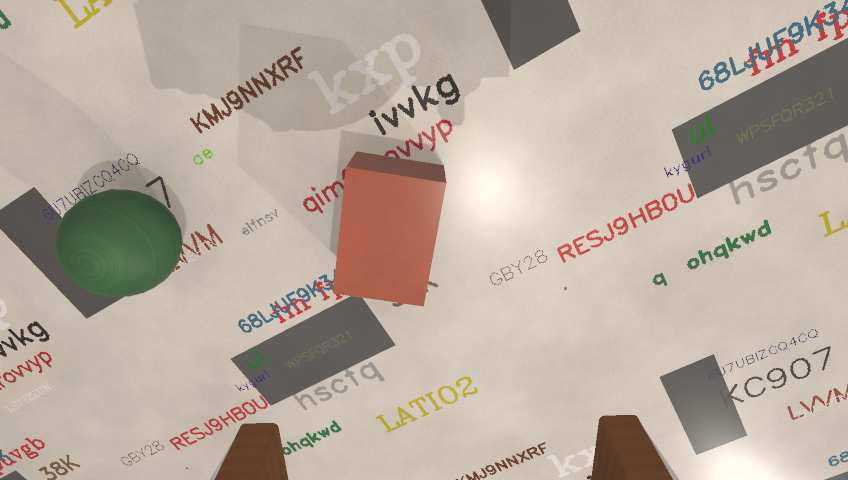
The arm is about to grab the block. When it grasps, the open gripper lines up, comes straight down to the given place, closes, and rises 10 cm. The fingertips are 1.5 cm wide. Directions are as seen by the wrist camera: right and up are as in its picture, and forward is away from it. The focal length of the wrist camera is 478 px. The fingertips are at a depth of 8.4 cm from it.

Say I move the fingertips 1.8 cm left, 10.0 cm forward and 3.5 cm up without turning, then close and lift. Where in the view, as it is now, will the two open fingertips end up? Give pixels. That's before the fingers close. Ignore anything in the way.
(313, 249) and (453, 245)

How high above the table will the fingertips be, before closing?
3.4 cm

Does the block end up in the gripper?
No
